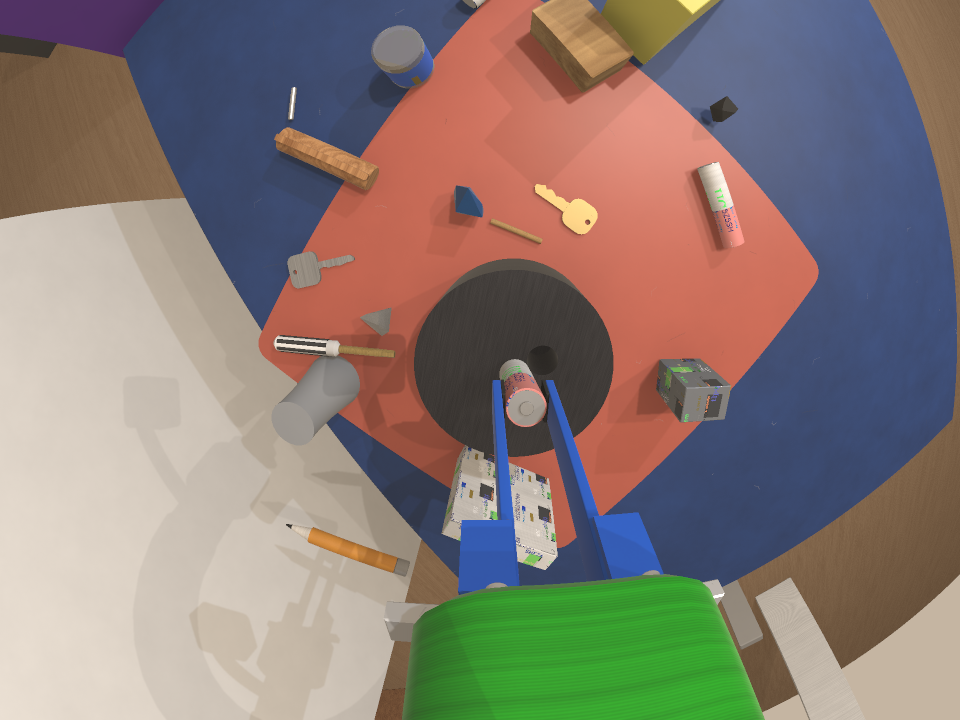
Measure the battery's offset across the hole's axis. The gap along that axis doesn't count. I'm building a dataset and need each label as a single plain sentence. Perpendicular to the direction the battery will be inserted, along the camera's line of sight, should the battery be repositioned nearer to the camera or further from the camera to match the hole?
It should be repositioned nearer to the camera.
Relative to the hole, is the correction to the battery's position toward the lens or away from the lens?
Toward the lens
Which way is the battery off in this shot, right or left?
It's off to the left.
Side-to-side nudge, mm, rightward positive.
18 mm
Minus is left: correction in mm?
18 mm
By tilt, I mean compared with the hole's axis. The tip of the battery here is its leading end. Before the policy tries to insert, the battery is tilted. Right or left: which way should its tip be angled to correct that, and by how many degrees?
Right, 5.2 degrees
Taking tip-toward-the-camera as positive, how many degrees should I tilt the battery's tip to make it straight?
8.0 degrees
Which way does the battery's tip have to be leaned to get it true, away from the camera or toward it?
Toward
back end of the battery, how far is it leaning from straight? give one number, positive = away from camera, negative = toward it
-8.0°
